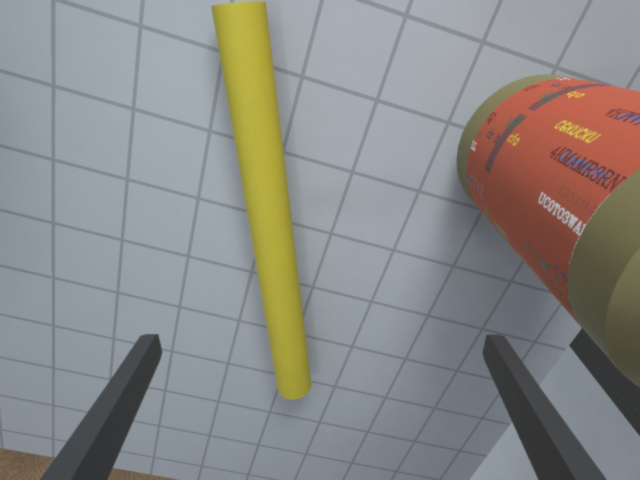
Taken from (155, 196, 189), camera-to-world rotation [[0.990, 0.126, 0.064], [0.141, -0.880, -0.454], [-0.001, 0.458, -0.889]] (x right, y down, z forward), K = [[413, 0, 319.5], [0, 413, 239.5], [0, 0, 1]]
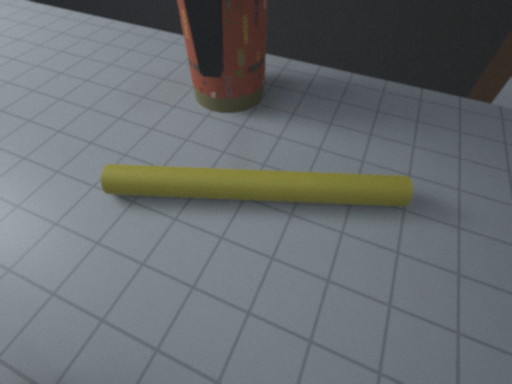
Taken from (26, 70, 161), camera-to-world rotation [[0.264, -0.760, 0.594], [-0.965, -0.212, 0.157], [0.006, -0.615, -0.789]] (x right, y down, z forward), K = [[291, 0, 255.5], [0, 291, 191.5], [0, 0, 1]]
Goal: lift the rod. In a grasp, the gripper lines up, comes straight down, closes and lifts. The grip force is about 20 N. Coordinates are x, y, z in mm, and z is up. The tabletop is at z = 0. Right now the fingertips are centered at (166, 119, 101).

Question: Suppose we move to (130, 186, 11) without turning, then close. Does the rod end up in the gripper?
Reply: Yes
